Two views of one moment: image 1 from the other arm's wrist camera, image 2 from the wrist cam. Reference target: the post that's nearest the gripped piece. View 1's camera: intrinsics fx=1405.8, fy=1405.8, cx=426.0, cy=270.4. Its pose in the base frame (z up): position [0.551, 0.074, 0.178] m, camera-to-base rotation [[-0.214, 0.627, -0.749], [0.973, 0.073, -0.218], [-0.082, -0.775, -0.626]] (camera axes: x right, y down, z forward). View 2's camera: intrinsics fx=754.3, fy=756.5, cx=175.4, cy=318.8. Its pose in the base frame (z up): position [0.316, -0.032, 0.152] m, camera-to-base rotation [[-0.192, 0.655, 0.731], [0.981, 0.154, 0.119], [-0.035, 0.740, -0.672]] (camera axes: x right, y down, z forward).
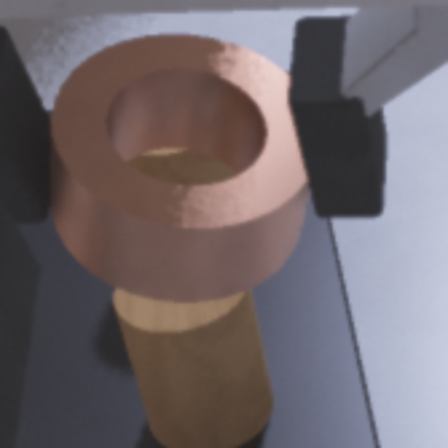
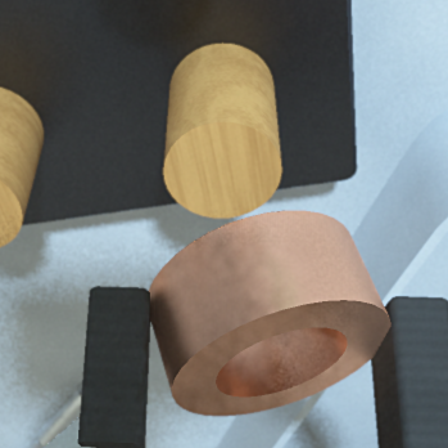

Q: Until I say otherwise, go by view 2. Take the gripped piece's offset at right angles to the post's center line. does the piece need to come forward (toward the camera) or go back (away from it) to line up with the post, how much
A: forward, 6.6 mm

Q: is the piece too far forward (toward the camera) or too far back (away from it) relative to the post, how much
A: too far back, 6.6 mm

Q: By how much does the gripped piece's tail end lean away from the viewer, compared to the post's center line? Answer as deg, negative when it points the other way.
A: 14

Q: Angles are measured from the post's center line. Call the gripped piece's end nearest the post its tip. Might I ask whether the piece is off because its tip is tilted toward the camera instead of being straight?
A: Yes

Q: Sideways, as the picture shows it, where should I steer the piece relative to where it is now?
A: Further left

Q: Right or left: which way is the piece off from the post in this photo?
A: It's off to the right.

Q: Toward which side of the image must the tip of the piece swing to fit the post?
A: Right
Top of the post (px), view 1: (181, 287)
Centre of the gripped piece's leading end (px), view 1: (179, 204)
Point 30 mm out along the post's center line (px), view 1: (141, 126)
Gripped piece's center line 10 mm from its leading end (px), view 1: (184, 157)
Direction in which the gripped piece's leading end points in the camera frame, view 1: [-0.21, 0.61, 0.77]
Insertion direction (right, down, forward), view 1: [0.08, 0.78, 0.63]
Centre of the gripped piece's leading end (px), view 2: (249, 279)
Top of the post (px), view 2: (222, 172)
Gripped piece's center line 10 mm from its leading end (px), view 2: (268, 329)
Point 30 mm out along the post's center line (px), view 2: (223, 292)
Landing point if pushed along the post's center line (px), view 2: (246, 201)
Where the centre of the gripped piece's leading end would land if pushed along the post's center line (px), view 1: (205, 311)

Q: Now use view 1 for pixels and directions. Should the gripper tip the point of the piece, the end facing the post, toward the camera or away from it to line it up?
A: Toward the camera
